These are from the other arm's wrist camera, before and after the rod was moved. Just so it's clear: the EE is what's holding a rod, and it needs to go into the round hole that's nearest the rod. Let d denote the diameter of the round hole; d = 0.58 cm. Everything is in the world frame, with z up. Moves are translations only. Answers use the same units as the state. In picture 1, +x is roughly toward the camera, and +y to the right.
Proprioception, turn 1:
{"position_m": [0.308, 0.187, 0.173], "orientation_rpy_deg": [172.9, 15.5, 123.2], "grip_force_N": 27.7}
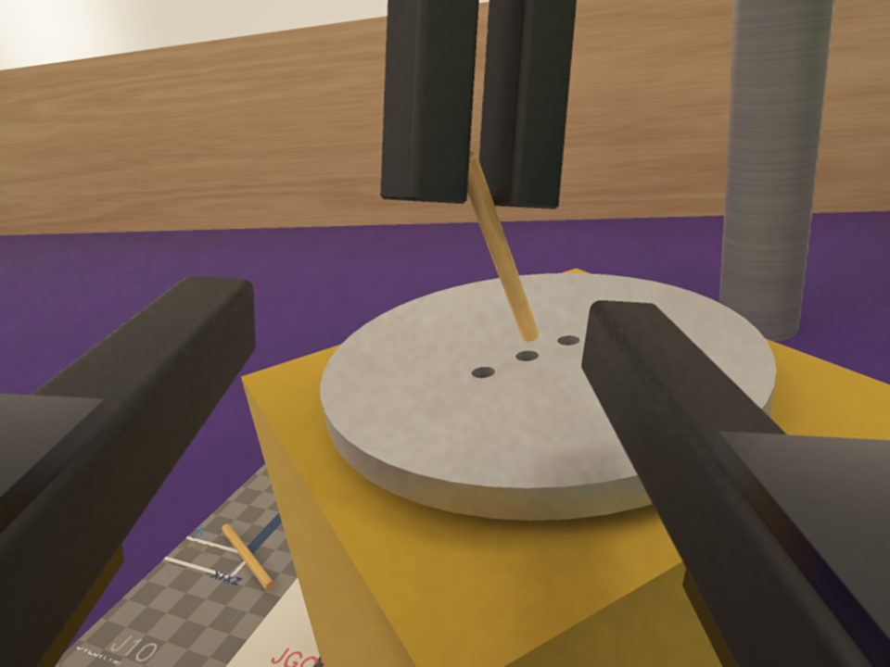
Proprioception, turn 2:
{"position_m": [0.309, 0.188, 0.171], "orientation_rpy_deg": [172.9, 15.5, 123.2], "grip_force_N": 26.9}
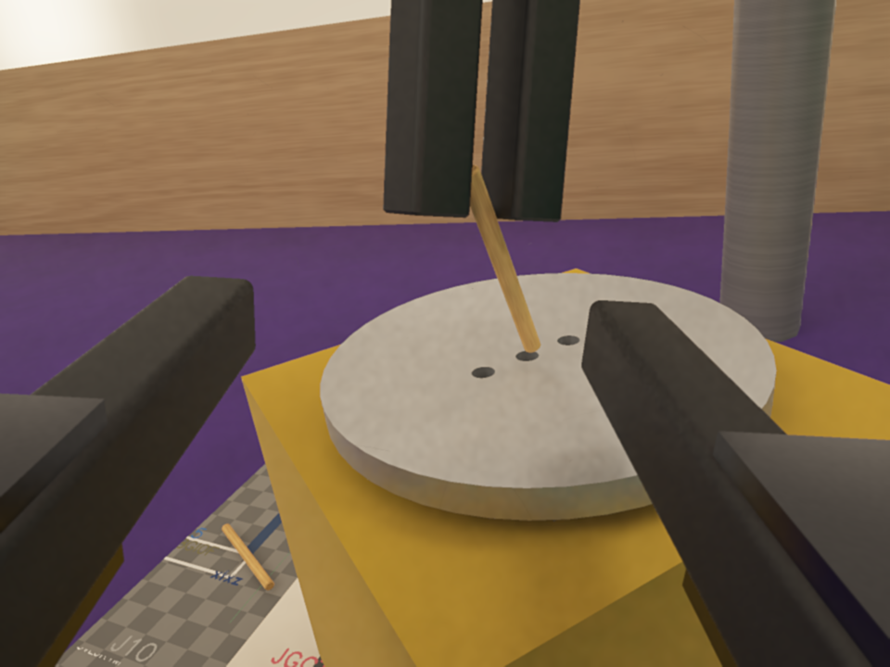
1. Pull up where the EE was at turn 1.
[0.308, 0.187, 0.173]
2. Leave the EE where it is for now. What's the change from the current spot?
[0.000, 0.000, 0.000]
